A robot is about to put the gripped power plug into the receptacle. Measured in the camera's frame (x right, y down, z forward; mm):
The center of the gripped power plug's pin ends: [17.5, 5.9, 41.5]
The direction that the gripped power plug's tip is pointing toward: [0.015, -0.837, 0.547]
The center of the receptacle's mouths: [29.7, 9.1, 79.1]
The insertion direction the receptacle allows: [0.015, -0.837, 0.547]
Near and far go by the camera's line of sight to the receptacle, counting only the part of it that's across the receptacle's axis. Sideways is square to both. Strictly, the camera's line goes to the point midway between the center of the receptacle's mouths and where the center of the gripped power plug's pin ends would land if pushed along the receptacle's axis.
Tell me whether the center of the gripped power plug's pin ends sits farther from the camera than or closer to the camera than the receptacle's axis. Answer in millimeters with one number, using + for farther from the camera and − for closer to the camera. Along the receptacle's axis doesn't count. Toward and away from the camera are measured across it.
-35.3

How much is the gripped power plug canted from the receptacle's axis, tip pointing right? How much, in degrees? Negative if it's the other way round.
0

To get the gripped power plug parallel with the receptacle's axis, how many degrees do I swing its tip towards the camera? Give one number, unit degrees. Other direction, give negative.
0
